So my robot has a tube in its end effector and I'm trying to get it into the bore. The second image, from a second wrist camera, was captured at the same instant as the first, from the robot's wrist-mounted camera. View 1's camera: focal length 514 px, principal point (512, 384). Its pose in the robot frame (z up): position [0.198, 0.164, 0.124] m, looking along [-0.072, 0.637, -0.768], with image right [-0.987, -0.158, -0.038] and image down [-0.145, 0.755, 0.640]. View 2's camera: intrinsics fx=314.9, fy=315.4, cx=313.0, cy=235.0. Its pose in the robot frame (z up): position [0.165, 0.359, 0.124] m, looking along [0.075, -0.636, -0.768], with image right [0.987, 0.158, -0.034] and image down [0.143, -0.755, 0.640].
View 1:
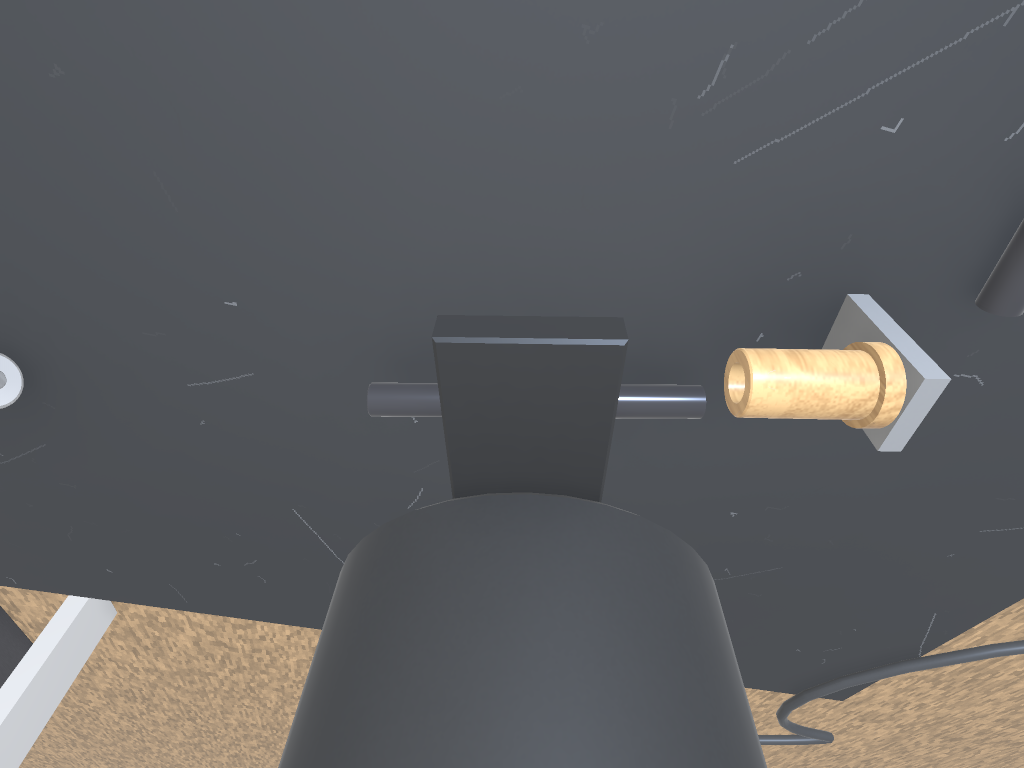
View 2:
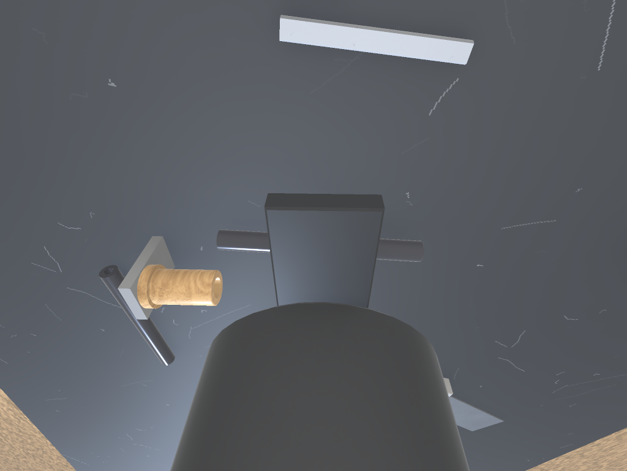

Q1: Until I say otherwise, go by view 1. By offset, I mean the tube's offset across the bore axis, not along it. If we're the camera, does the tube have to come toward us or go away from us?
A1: toward us
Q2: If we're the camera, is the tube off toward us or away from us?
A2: away from us
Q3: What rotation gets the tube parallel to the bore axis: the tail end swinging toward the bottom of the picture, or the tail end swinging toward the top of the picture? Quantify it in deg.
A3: Up, 0.7°
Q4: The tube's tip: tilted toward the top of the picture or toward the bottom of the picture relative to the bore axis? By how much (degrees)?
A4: Up, 0.7°
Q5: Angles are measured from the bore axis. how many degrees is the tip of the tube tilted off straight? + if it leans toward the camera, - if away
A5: -2.5°
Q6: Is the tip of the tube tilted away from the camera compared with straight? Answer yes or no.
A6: yes
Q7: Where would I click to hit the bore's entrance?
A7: (736, 382)
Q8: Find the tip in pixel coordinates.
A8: (699, 401)
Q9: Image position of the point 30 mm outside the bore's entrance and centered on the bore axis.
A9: (613, 380)
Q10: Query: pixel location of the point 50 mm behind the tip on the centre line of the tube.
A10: (527, 400)
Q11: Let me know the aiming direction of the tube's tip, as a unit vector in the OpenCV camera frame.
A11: [1.00, 0.01, 0.01]
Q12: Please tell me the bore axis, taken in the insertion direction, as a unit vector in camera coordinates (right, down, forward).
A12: [1.00, 0.02, -0.03]
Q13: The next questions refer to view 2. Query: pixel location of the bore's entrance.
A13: (217, 287)
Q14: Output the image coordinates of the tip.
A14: (220, 239)
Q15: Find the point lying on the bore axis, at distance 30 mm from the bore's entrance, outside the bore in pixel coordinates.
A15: (278, 289)
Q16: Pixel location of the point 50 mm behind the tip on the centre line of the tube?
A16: (323, 245)
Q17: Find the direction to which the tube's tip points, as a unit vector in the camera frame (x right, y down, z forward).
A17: [-1.00, -0.06, 0.05]
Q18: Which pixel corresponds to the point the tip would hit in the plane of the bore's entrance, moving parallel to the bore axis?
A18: (217, 239)
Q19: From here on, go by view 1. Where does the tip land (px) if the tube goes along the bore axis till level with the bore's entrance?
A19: (704, 401)
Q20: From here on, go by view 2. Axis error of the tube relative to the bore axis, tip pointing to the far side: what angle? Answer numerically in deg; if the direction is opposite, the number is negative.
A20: 0.9
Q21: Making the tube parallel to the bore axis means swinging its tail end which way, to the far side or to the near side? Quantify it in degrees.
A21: Far side, 0.9°
